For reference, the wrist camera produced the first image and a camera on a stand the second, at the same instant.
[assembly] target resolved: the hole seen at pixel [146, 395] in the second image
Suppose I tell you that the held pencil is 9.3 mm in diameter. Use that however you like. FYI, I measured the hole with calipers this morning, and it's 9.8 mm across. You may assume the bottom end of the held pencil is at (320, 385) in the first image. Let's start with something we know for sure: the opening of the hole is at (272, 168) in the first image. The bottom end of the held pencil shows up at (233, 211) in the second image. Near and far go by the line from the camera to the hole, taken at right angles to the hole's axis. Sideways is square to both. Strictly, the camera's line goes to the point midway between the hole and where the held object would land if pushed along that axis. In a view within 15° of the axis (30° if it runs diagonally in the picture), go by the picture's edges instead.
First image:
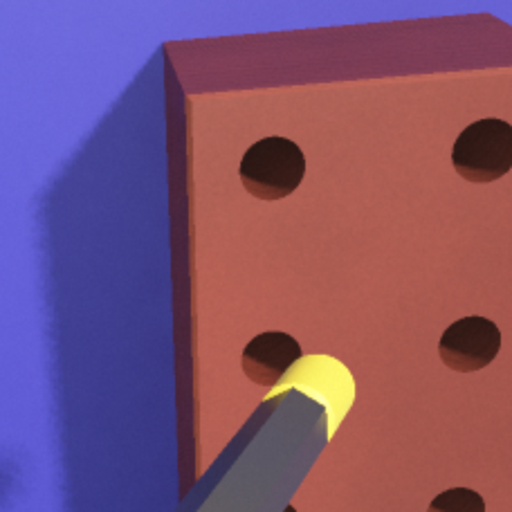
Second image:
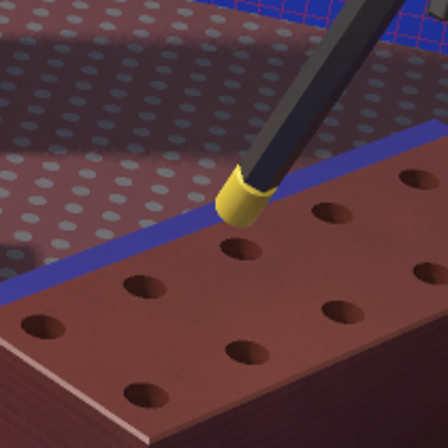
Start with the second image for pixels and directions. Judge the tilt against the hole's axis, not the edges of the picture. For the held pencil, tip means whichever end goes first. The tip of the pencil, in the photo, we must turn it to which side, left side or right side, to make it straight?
right
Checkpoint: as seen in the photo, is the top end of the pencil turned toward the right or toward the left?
right
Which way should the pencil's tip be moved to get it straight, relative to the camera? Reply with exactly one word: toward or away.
toward
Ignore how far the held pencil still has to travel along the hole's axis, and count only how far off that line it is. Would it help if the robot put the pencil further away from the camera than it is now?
No
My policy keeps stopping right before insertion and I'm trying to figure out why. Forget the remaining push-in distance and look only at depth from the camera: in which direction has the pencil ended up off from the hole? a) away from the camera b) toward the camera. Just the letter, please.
a
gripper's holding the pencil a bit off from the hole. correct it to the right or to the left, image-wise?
to the left
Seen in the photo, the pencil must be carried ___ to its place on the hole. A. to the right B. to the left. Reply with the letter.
B
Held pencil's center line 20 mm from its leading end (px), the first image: (277, 444)
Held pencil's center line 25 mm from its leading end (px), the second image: (283, 137)
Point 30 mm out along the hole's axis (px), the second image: (168, 271)
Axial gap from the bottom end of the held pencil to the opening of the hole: 38.6 mm
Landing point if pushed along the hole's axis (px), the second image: (203, 370)
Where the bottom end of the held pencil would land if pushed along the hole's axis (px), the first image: (273, 279)
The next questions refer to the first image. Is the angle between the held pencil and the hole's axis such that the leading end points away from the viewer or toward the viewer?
Away
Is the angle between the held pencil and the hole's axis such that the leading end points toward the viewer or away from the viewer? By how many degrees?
15° away
